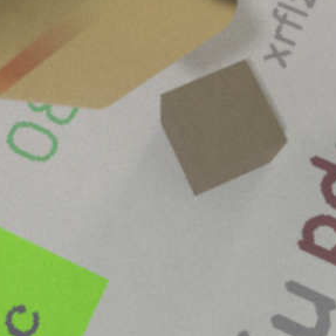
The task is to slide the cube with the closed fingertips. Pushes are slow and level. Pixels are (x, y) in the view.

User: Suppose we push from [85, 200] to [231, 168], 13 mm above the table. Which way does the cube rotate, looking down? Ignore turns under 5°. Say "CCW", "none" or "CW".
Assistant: CCW
